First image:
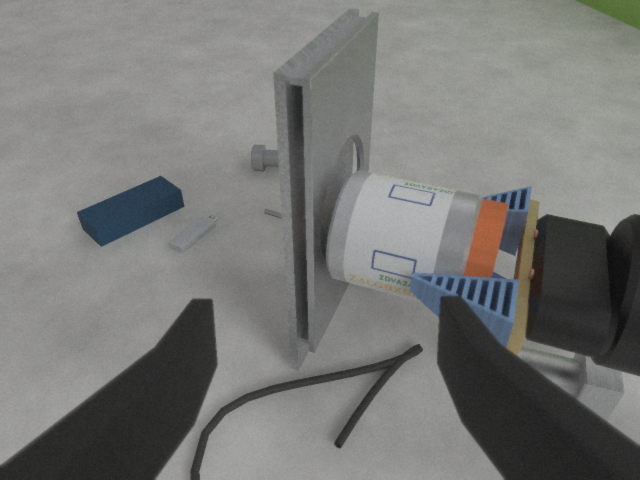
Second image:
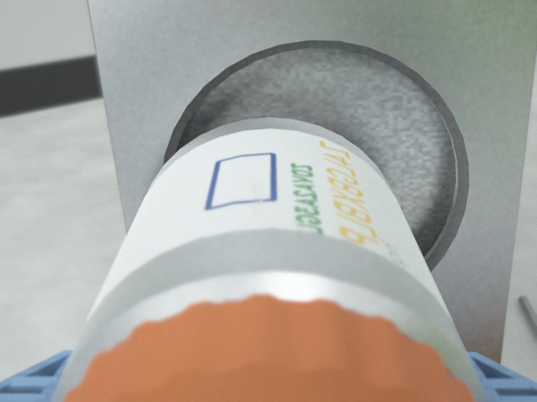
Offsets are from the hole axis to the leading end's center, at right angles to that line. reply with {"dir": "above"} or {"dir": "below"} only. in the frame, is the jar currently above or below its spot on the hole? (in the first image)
{"dir": "below"}

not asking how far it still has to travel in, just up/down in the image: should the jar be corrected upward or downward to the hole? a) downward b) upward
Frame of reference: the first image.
b

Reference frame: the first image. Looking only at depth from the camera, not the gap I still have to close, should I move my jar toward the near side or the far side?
Toward the far side.

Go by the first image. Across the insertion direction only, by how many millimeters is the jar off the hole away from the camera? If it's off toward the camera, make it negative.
-3 mm

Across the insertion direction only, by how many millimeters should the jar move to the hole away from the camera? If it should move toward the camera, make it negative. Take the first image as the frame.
+3 mm
